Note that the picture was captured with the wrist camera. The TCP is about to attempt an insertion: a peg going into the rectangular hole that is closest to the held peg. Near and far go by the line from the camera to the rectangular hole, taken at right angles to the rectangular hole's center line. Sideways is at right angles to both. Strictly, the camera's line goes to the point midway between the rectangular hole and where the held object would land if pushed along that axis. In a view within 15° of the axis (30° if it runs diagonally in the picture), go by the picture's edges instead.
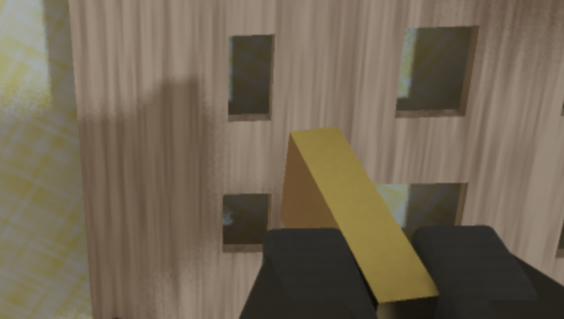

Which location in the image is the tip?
(307, 172)

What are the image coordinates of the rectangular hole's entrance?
(250, 79)

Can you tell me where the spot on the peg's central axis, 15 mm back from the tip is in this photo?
(348, 252)

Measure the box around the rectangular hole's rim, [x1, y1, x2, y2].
[227, 34, 275, 121]

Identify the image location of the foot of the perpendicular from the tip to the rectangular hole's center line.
(284, 176)

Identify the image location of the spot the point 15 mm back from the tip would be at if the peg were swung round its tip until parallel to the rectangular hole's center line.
(334, 240)

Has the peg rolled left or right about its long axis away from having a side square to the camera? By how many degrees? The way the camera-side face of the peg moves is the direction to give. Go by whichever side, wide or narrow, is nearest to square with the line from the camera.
24.9° right

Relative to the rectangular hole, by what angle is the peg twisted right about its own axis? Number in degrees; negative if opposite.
0.0

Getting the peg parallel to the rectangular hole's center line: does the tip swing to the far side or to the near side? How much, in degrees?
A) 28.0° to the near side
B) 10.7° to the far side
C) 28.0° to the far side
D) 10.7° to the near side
B

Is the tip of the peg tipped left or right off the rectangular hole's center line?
left

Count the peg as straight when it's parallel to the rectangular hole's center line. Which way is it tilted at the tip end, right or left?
left

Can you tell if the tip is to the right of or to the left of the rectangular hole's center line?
right
